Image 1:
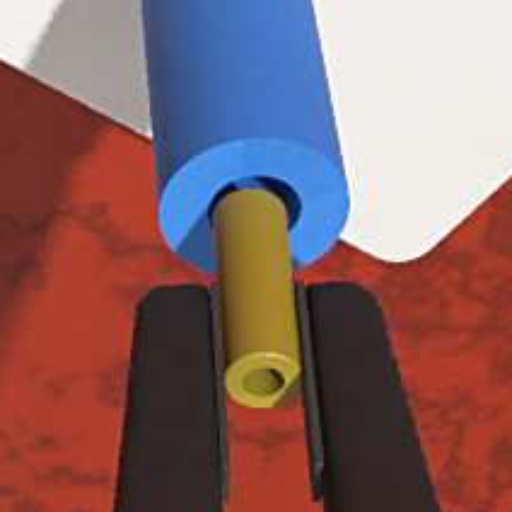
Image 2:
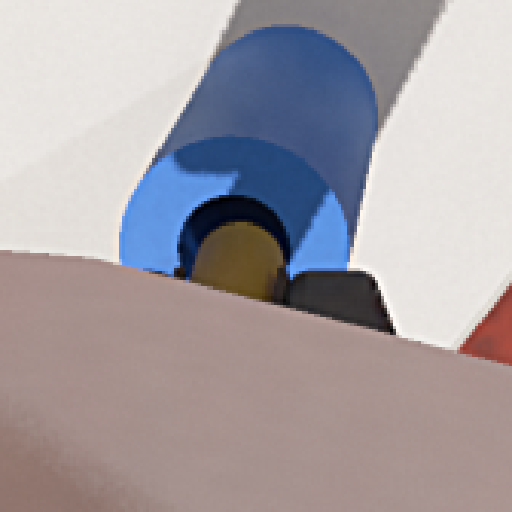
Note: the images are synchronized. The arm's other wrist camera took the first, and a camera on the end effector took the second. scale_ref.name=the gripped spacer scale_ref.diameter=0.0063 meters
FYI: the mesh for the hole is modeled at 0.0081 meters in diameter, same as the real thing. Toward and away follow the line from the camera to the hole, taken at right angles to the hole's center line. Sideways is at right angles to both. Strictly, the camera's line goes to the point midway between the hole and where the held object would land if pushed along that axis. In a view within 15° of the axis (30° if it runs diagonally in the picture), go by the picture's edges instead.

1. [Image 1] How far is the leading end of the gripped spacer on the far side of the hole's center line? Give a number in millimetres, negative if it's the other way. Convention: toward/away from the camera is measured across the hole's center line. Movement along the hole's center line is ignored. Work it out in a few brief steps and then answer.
Image 1: tip at (249, 216), hole at (254, 210)
Image 2: tip at (240, 265), hole at (233, 249)
Let g be the gap along the axis, d the offset away from image 1's camera, and s the offset to the right in image 1
s ≈ -0.5 mm
In image 1 it looks 0.4 mm out along the axis: 0.69 g + 0.73 d = 0.4
In image 2 it looks 0.9 mm out along the axis: 0.26 g - 0.85 d + 0.46 s = 0.9
Solving: g = 1.5 mm, d = -0.9 mm
Answer: -0.9

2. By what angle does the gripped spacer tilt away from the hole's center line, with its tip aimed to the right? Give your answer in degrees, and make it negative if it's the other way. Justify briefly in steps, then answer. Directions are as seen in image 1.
Tip at (249, 216)
10 mm back along its center line: (256, 300)
If it were straight, that would be at (260, 300)
The difference has a component of 4.1 px to the left
At about 12.25 px/mm, that's 4.1 / 12.25 = 0.3 mm
Its back end leans asin(0.3 / 10) = 2° that way, so its tip points to the right
Answer: +2
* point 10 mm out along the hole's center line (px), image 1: (265, 294)
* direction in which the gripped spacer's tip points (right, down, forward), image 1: [-0.01, -0.63, 0.78]
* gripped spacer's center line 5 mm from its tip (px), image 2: (236, 284)
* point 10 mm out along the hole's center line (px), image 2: (219, 285)
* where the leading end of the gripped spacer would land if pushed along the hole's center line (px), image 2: (242, 260)
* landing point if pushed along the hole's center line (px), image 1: (248, 204)

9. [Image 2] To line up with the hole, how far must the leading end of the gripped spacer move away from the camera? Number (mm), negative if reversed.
-0.5
